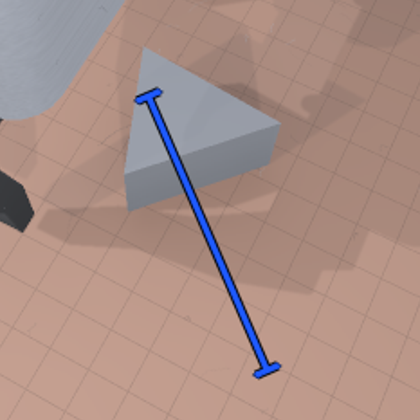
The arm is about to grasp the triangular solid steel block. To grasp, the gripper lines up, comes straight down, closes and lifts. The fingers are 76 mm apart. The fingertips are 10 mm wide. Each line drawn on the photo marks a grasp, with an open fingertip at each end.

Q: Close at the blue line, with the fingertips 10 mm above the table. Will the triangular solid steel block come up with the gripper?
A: No.
